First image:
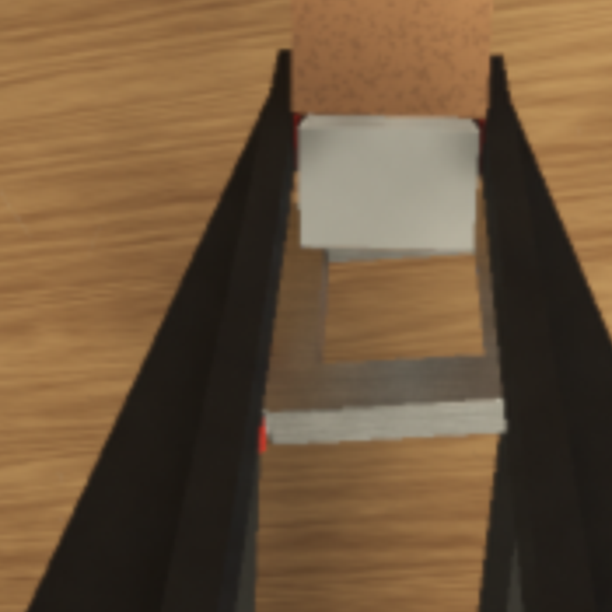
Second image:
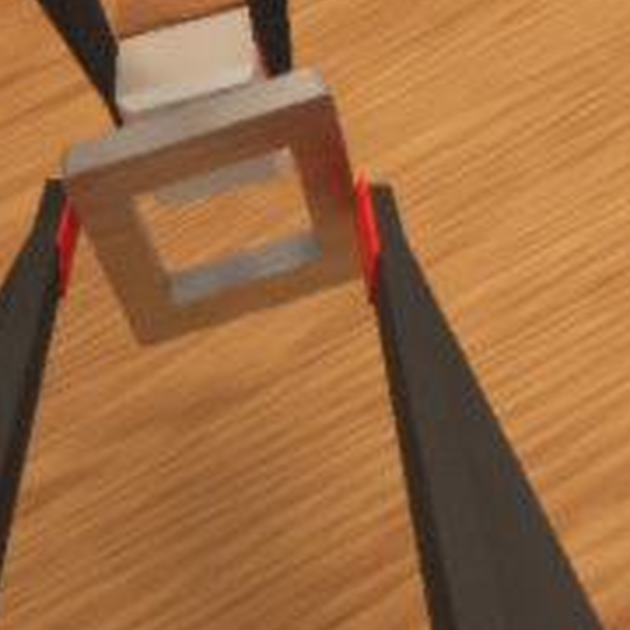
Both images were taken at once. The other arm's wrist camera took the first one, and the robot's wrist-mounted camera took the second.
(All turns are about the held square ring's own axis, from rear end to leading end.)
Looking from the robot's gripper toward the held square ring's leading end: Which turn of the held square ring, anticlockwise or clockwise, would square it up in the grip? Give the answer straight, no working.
clockwise
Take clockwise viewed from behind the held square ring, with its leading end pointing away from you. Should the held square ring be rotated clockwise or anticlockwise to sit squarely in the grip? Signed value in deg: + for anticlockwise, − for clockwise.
-15
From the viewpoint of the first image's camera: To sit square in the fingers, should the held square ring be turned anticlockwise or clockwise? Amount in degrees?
15 deg anticlockwise
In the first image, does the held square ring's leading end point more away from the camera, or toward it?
toward
